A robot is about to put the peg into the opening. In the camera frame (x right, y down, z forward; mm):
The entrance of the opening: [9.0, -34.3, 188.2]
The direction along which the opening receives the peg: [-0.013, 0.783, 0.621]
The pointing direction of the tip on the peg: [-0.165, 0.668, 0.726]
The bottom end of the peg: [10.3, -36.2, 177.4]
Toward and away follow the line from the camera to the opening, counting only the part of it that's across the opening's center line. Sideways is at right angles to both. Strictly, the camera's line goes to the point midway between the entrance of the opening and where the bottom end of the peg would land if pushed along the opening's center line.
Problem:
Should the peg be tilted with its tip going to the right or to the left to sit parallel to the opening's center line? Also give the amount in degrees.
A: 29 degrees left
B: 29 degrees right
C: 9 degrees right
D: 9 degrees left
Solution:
C
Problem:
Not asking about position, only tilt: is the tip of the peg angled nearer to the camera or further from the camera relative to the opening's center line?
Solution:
further
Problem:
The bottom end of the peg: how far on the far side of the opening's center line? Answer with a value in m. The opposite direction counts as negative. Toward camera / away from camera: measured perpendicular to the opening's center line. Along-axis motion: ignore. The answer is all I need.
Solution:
-0.007
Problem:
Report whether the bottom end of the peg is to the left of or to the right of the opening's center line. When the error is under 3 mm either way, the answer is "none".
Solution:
none
